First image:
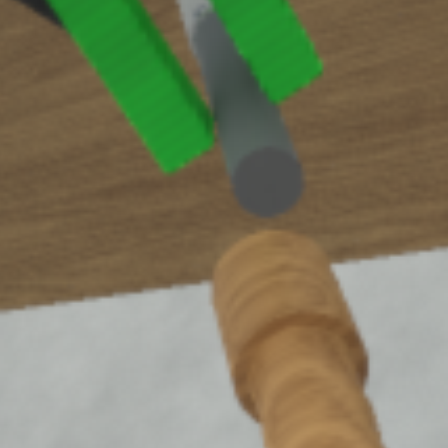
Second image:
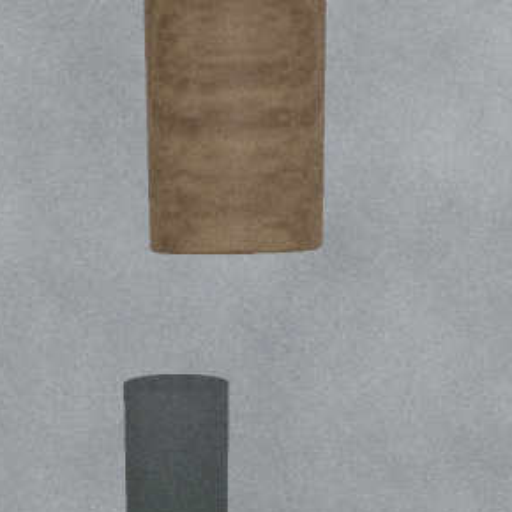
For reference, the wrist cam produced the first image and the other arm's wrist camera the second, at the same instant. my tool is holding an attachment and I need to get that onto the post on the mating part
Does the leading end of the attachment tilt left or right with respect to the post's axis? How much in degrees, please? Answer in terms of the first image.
left, 1°

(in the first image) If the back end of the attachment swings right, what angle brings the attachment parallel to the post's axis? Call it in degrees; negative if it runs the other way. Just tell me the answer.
-1

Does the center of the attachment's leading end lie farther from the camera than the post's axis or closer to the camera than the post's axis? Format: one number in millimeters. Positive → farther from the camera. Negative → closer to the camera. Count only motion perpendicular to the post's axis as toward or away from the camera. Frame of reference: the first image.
9

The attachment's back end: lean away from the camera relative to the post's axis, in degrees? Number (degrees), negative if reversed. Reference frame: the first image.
1

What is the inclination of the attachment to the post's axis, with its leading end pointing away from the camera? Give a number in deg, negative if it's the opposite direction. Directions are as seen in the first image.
-1
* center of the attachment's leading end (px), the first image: (272, 287)
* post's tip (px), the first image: (268, 182)
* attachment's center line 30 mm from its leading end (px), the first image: (311, 404)
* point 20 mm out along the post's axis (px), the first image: (288, 245)
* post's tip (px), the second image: (176, 382)
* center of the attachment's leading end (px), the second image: (236, 249)
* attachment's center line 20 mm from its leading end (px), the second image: (234, 33)
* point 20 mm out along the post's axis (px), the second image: (175, 165)
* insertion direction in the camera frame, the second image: [0.01, 0.96, 0.30]
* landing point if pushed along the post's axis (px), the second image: (234, 368)
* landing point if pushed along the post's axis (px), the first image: (261, 249)
